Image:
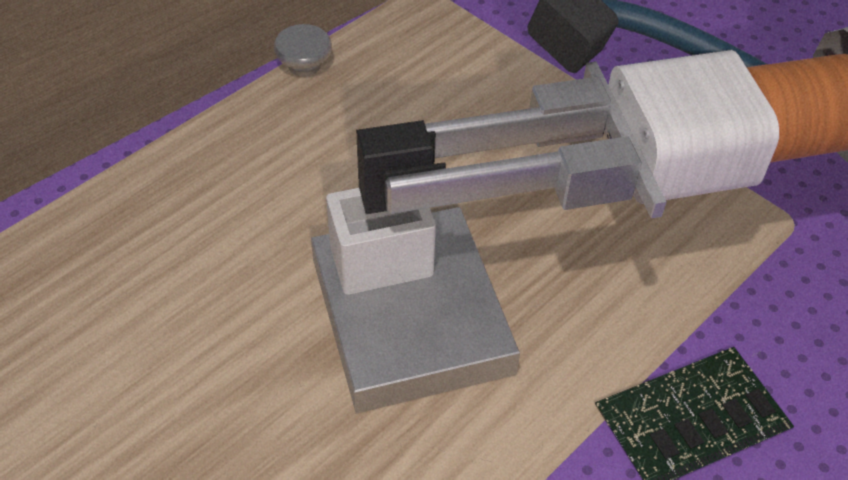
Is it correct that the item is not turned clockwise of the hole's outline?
No
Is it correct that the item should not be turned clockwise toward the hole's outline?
Yes
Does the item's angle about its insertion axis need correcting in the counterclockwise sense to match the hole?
Yes.
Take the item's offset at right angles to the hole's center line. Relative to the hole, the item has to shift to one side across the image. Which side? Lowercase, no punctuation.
left
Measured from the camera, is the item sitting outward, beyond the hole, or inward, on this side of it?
Inward
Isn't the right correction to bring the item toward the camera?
No
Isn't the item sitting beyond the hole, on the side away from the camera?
No
